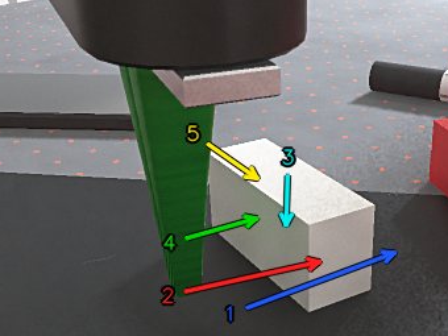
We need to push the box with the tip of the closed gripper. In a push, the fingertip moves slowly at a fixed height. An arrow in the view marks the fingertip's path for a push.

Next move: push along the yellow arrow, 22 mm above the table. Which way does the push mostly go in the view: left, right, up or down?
right

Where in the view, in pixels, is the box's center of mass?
(285, 217)

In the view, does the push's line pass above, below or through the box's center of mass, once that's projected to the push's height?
Through it

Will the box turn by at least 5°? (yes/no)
no
